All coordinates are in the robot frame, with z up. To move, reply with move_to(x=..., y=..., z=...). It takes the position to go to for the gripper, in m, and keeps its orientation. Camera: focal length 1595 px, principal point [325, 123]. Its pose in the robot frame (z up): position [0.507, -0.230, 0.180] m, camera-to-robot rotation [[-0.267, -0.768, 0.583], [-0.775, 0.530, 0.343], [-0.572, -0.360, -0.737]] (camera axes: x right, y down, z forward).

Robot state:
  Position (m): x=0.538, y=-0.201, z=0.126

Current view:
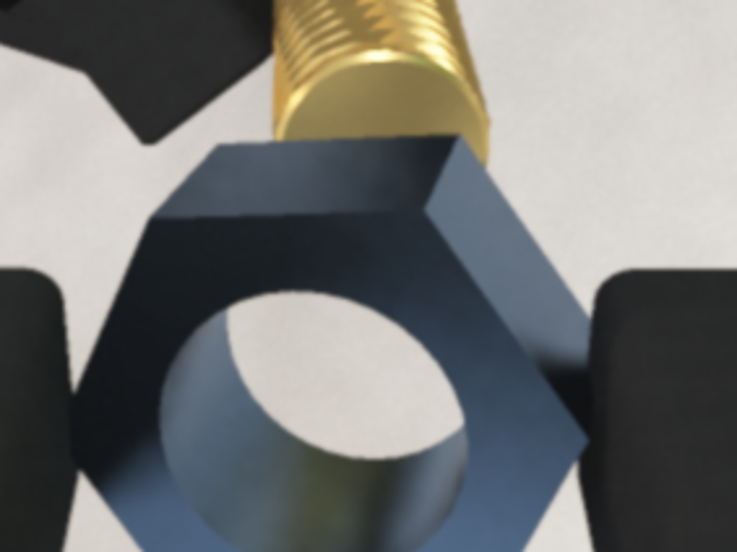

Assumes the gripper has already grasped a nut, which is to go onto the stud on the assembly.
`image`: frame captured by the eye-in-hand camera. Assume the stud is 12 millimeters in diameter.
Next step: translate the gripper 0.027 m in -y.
move_to(x=0.538, y=-0.228, z=0.126)
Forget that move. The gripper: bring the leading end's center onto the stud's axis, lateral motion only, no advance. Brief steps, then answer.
Now at x=0.538, y=-0.201, z=0.126
Move by x=0.001, y=-0.003, z=0.001
x: 0.538 + 0.001 = 0.539
y: -0.201 - 0.003 = -0.204
z: 0.126 + 0.001 = 0.127
=> move_to(x=0.539, y=-0.204, z=0.127)
